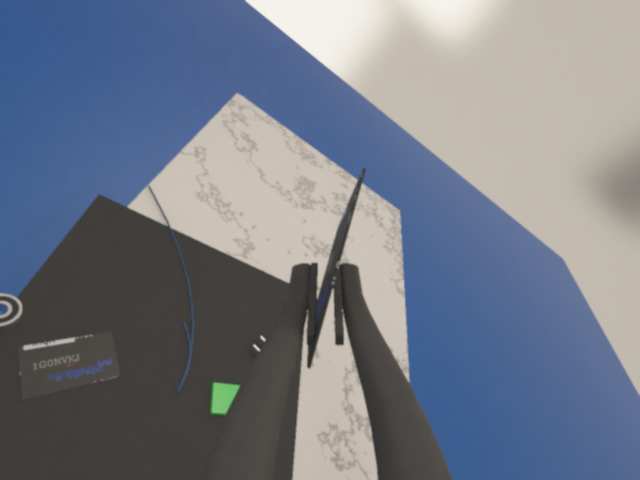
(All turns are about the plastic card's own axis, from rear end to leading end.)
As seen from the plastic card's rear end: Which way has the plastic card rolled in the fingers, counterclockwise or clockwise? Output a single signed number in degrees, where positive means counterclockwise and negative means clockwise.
-15.9
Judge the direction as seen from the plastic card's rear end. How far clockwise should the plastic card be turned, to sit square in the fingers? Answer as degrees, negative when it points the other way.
-15.9
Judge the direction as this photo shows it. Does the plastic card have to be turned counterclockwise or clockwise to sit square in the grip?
counterclockwise
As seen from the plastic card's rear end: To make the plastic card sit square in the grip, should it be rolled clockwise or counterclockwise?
counterclockwise
